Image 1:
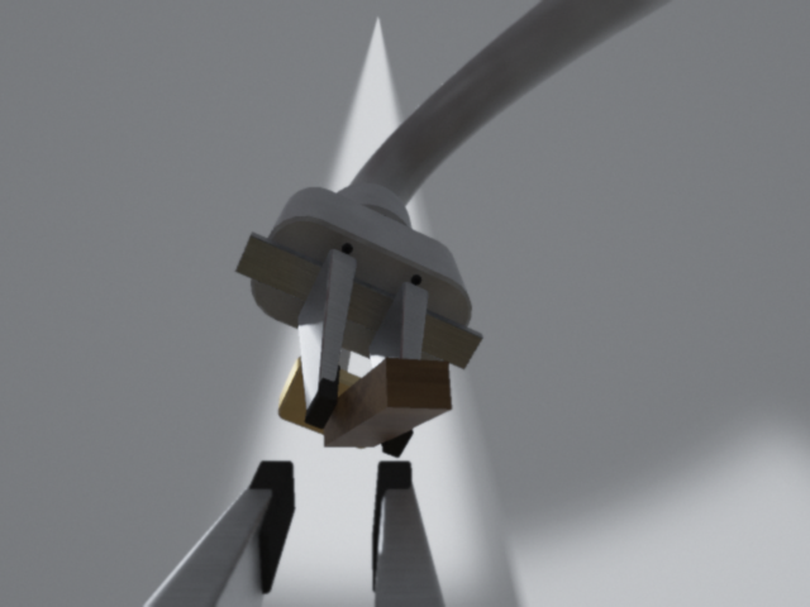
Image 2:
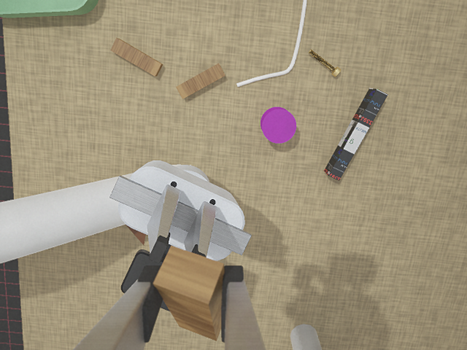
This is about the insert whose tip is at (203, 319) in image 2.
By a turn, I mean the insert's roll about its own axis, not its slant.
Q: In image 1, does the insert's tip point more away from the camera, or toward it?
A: toward

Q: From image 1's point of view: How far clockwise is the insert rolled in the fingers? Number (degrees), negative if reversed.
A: -20

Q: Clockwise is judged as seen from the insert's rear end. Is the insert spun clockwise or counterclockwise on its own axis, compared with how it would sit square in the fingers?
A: clockwise

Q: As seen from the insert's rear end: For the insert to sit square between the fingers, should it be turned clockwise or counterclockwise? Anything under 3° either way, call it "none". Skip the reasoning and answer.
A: counterclockwise

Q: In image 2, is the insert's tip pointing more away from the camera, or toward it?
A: away
